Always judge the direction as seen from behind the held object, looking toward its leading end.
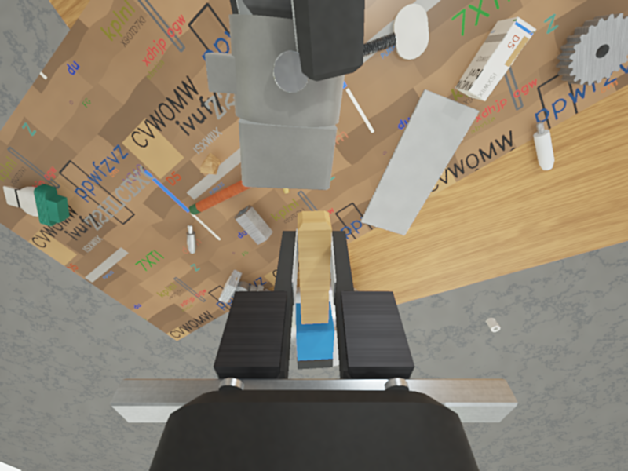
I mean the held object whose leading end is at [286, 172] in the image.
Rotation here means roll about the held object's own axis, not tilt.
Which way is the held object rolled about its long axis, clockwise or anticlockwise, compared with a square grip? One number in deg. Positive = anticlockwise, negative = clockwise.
-24.6
